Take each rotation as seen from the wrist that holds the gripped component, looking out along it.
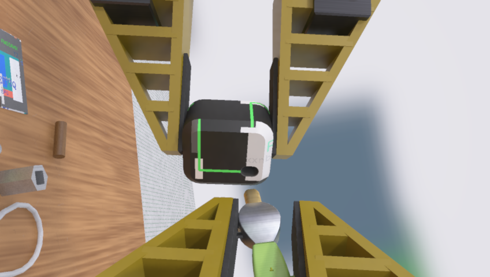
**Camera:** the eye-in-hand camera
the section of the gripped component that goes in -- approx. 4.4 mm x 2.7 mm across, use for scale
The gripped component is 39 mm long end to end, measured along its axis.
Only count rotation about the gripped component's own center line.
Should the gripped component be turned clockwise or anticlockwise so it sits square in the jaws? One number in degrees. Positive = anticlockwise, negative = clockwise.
1
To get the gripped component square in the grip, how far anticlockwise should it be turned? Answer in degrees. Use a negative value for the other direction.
1
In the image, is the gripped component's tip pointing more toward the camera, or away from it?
Away
